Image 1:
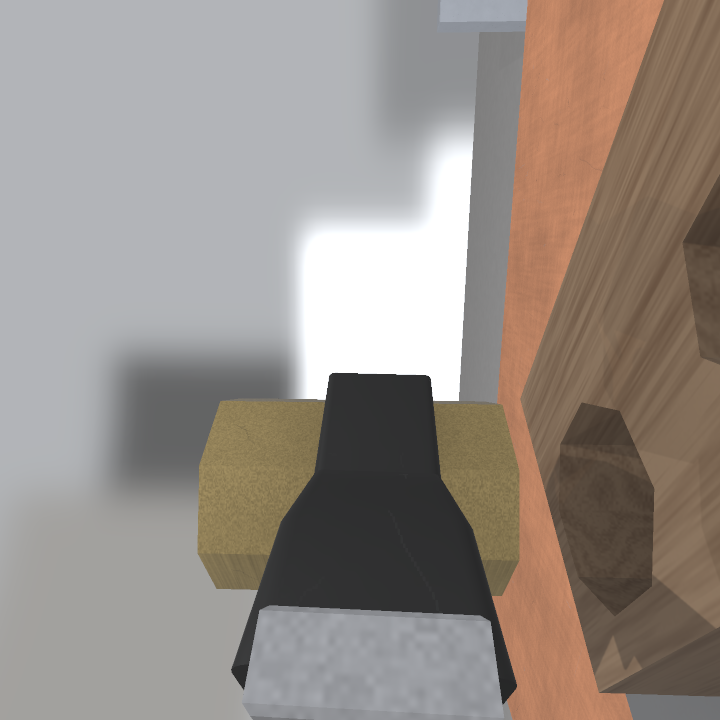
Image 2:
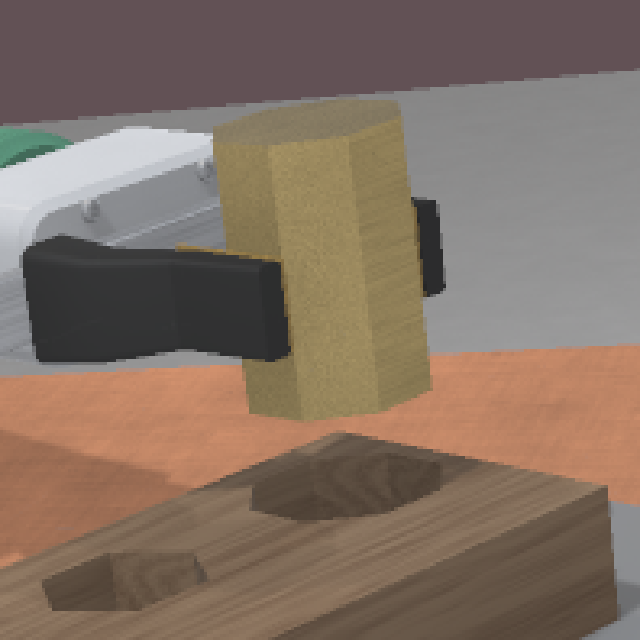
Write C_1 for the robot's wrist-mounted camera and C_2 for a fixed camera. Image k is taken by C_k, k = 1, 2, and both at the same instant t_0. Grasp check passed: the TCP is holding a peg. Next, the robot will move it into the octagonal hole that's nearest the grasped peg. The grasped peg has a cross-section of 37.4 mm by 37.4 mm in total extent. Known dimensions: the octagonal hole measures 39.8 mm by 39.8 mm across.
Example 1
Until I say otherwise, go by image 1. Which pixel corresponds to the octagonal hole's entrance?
x=596, y=501
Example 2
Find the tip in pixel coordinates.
x=492, y=490
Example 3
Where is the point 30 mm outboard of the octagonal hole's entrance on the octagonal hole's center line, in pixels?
x=452, y=498
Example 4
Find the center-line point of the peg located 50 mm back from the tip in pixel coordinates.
x=259, y=486
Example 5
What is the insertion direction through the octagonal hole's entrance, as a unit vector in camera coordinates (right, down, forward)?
[1.00, 0.01, -0.03]
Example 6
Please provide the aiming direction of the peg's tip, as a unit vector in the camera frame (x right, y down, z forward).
[1.00, 0.01, -0.03]
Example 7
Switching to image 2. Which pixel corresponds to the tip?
x=339, y=390
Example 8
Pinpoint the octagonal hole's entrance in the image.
x=345, y=486
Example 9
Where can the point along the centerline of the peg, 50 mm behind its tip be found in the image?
x=309, y=152
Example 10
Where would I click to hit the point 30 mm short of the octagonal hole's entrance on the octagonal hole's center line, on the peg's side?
x=328, y=349
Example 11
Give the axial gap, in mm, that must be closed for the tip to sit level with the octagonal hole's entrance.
21.4 mm
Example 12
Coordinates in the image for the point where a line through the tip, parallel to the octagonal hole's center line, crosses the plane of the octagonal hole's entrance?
x=351, y=488
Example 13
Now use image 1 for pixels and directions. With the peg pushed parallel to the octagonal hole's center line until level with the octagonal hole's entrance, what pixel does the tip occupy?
x=594, y=492
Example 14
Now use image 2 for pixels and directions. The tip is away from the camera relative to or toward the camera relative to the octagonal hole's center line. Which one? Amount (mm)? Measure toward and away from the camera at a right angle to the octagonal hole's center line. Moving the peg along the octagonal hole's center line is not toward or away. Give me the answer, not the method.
toward, 1.5 mm
